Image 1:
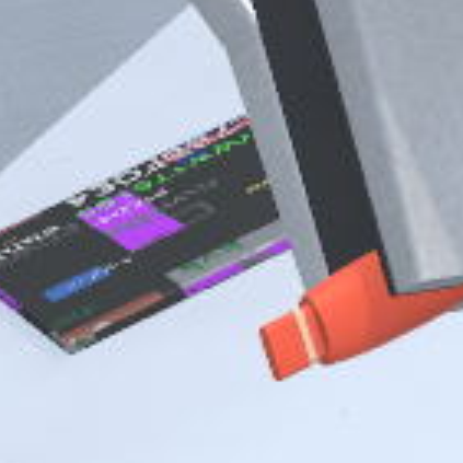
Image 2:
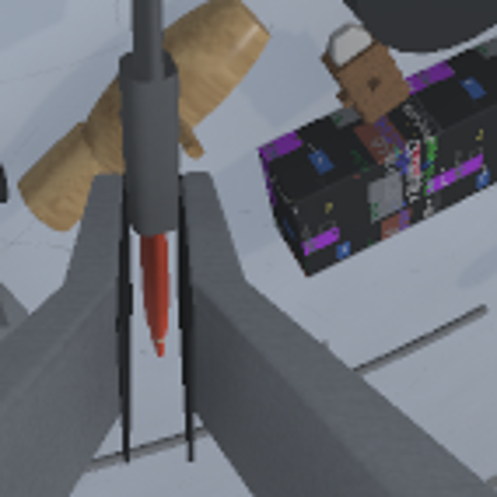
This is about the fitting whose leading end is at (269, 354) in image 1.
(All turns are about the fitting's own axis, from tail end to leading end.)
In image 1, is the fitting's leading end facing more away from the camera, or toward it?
toward
